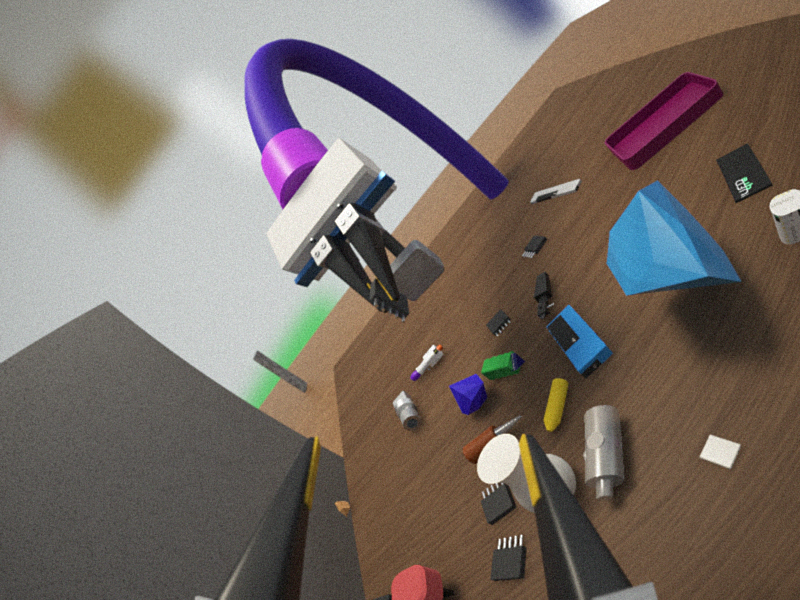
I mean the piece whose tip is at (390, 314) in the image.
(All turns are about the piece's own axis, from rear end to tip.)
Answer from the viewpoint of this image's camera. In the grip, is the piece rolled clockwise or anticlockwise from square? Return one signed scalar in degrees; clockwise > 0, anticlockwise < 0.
-6
